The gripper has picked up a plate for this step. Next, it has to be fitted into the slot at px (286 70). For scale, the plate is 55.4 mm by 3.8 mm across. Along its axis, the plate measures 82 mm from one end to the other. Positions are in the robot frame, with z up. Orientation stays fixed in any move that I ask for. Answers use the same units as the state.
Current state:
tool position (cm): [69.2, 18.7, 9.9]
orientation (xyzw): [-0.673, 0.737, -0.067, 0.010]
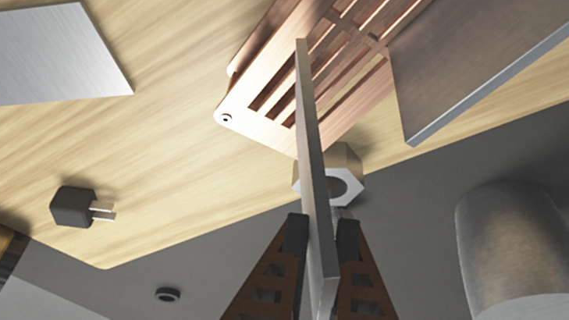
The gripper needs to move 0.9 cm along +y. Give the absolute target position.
[69.2, 19.6, 9.9]
